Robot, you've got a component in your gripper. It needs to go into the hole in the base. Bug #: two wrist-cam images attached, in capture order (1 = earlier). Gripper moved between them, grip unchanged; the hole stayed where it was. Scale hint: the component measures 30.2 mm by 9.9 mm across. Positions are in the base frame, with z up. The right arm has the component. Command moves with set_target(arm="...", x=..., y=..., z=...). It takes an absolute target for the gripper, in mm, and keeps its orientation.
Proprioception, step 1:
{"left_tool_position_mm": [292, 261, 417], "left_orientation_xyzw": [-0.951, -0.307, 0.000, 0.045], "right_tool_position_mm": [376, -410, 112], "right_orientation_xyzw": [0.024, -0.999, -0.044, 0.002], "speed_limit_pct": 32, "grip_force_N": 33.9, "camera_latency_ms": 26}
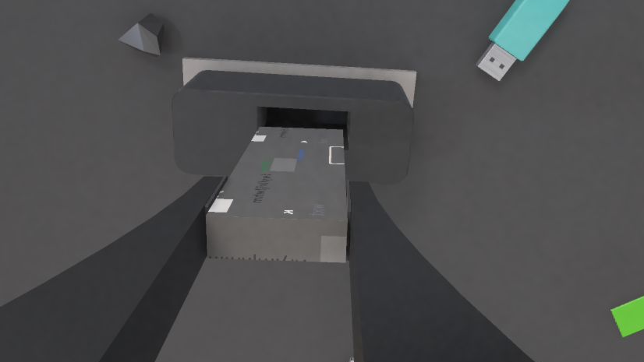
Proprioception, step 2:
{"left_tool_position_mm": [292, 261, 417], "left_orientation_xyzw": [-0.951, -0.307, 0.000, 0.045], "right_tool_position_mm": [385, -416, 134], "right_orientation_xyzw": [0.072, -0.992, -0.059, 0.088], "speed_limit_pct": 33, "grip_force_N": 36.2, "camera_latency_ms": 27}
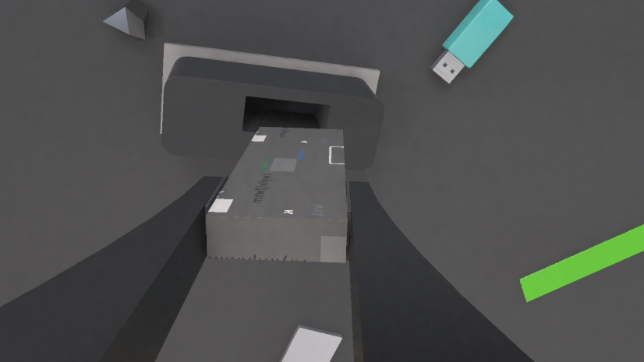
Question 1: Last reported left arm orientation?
[-0.951, -0.307, 0.000, 0.045]
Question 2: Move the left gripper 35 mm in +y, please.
set_target(arm="left", x=292, y=296, z=417)
